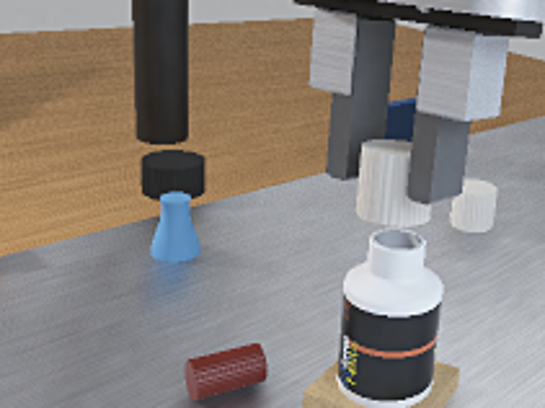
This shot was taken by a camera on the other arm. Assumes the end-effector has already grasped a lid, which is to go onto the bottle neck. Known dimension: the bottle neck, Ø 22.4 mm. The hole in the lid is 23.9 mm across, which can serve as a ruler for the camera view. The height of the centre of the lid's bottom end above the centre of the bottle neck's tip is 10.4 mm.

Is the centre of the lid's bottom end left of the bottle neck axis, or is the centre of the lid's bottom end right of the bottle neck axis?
left
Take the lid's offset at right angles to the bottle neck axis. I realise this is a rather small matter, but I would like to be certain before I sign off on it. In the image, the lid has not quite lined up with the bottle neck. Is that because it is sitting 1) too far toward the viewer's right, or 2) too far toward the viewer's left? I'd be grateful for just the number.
2
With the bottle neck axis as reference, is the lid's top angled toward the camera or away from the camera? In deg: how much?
6° away
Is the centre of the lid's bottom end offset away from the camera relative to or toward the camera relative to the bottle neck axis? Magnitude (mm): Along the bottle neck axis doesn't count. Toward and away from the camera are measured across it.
Hard to tell from this view: somewhere between 8.0 mm toward and 3.0 mm away. I'd look again from closer, or from another side.
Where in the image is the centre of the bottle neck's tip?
(397, 239)
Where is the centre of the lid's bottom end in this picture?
(392, 215)
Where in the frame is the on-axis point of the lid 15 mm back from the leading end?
(396, 178)
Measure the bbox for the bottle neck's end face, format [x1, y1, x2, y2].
[371, 228, 424, 251]
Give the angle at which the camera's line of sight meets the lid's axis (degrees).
73
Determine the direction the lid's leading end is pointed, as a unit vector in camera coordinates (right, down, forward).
[-0.12, 0.97, 0.23]
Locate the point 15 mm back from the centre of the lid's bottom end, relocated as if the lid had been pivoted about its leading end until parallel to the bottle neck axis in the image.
(396, 179)
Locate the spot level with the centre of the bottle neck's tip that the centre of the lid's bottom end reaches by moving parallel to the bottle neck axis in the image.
(390, 238)
